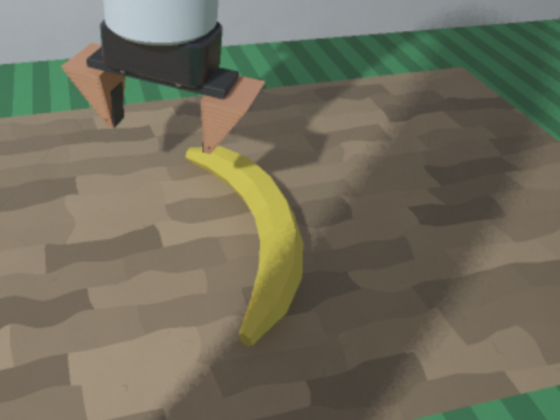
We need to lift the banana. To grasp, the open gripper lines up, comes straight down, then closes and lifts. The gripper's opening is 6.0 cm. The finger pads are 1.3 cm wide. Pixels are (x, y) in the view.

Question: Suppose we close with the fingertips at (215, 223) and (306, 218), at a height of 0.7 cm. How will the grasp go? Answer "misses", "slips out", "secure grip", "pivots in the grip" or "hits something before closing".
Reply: secure grip
